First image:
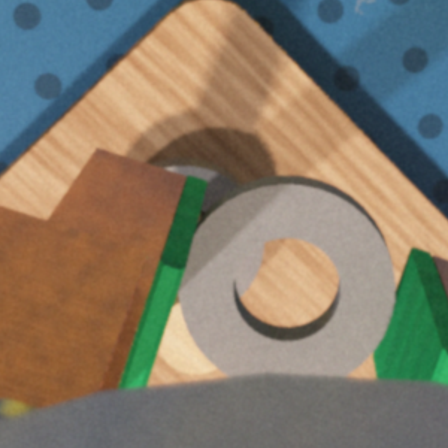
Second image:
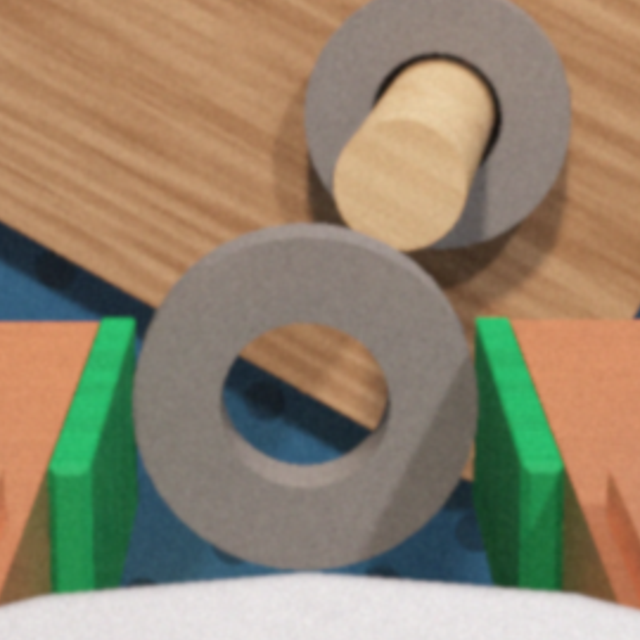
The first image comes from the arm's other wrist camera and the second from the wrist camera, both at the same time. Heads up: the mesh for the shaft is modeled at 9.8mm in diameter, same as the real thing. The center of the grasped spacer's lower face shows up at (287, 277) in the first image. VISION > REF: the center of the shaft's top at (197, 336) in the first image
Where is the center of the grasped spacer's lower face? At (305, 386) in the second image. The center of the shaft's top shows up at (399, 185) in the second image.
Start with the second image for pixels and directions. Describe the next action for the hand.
Tilt the grasped spacer's tail end 8° to the left, pivoting on its leading end. Move the grasped spacer 0.0058 m to the right and 0.0130 m toward the top of the picture. Then push it straight on.
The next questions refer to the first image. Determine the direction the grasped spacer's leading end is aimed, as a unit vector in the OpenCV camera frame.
[0.00, -0.17, 0.98]
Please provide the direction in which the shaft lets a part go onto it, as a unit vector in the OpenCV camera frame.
[-0.13, -0.23, 0.97]
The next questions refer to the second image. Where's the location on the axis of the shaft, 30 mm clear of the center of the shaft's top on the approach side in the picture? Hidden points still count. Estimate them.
(351, 273)
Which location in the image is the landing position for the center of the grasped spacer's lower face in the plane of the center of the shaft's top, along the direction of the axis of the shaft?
(322, 353)
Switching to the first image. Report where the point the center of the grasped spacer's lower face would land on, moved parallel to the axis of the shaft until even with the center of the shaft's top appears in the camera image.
(277, 250)
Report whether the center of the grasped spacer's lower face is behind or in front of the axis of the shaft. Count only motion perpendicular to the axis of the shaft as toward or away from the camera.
in front
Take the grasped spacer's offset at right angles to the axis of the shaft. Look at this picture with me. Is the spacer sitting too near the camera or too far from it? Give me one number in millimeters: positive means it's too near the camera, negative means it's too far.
+8.0 mm
